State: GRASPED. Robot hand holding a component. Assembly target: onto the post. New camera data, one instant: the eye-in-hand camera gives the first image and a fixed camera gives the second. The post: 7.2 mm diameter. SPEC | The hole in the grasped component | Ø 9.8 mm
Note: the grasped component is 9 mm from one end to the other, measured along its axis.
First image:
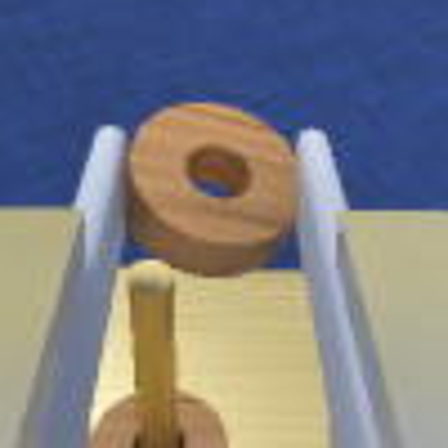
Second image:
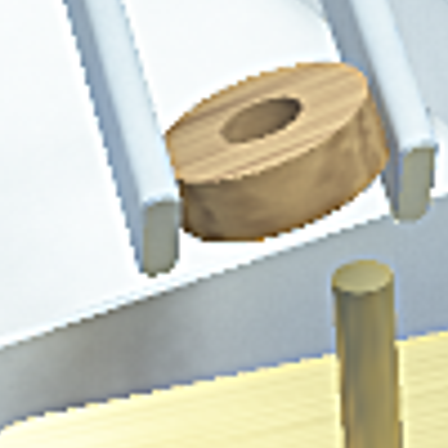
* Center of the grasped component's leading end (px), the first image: (204,207)
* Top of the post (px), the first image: (150,276)
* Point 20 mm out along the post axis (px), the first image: (145,183)
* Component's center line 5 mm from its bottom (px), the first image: (212,186)
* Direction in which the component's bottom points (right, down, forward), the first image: [-0.30, 0.56, 0.77]
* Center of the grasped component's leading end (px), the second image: (285,183)
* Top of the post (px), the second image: (362,276)
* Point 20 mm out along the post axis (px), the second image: (352,127)
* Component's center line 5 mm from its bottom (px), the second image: (271,147)
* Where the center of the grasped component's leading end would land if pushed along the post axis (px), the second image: (293,293)
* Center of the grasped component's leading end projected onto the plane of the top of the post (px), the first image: (204,273)

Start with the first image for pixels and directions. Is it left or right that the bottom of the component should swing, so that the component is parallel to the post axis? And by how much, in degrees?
Right, 13.4°

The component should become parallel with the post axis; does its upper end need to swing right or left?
Left

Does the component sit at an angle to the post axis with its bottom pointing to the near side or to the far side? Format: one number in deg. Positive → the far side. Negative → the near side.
+7.4

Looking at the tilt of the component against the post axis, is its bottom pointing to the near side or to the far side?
Far side

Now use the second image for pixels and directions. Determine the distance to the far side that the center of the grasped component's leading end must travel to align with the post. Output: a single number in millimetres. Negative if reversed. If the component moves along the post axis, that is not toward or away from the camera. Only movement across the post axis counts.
+2.4

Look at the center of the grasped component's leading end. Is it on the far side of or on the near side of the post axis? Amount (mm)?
Near side, 2.4 mm
